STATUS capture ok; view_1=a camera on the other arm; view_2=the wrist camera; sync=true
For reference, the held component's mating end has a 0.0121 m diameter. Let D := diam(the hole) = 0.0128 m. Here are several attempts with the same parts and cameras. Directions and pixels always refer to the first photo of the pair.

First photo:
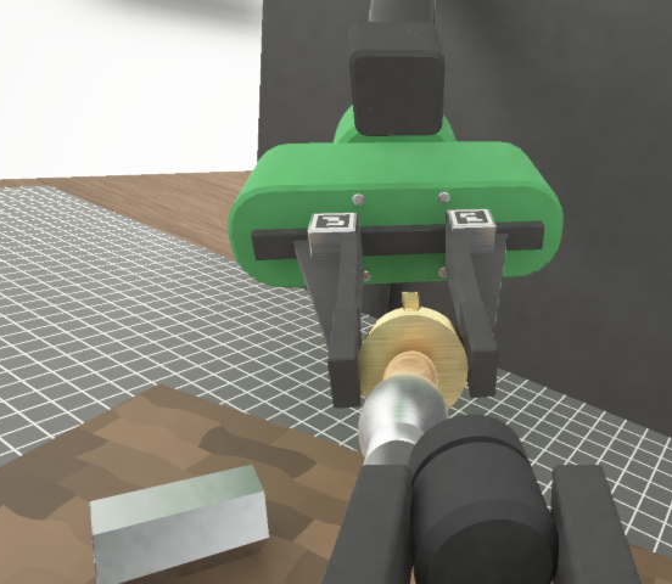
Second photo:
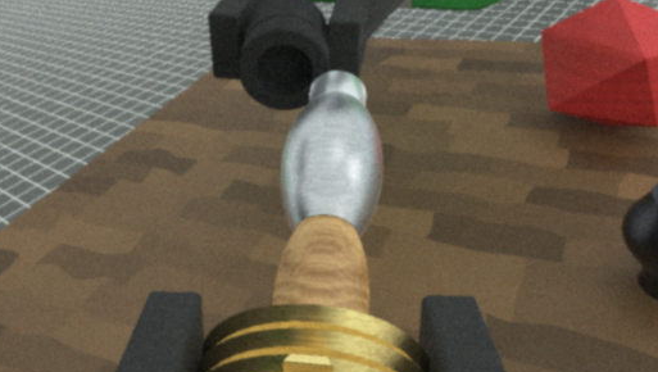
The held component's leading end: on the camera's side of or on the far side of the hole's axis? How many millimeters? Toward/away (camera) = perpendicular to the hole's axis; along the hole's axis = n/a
Far side, 2 mm

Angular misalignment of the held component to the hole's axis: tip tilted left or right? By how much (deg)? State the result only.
Left, 4 deg

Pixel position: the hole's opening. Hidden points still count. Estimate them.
(467, 465)

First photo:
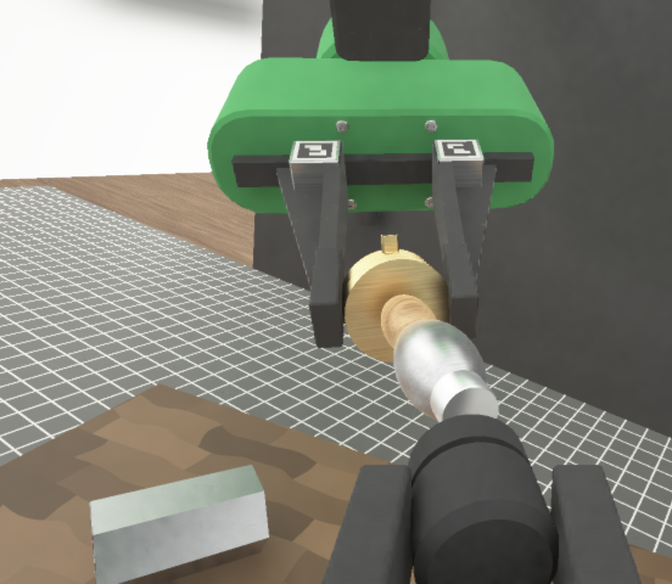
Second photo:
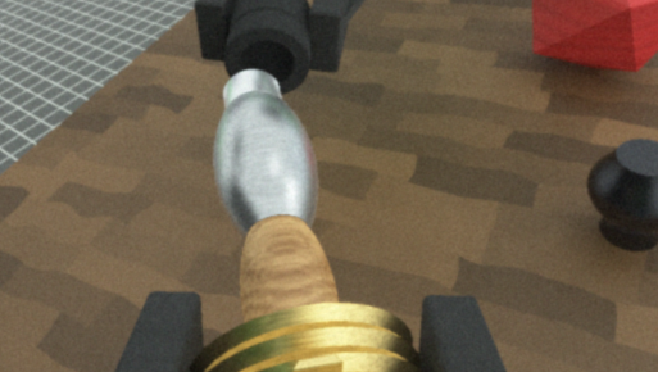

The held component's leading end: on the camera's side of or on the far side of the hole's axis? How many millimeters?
Camera's side, 2 mm

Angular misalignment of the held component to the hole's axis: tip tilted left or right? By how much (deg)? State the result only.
Right, 11 deg

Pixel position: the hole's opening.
(467, 465)
